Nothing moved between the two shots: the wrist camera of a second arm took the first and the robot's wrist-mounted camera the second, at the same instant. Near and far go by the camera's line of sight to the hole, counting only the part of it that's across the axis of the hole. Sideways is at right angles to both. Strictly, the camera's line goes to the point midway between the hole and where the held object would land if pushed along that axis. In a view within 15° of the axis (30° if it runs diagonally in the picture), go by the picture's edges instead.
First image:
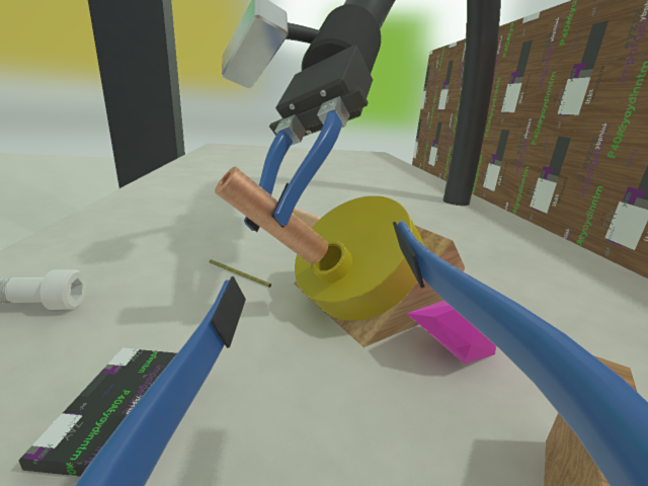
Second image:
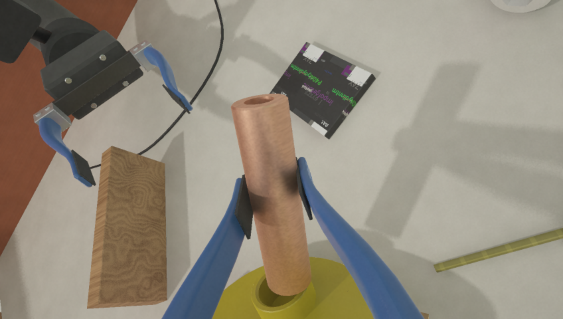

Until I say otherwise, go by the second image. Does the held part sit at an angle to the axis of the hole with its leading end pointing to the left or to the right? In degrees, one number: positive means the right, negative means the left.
-12
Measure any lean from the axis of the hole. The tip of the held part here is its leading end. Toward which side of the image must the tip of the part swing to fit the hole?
Right
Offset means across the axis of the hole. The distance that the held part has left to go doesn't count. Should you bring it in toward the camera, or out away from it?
Out away from it
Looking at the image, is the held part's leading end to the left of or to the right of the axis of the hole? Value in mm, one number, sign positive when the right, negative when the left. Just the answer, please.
5.9
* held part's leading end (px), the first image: (317, 252)
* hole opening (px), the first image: (327, 257)
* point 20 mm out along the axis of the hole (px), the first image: (313, 241)
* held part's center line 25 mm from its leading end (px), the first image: (294, 234)
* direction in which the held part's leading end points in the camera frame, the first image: [0.67, 0.54, 0.51]
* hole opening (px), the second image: (279, 284)
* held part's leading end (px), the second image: (289, 277)
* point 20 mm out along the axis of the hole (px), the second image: (265, 255)
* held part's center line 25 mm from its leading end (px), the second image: (282, 236)
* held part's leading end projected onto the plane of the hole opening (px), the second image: (292, 284)
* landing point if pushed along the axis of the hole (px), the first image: (320, 255)
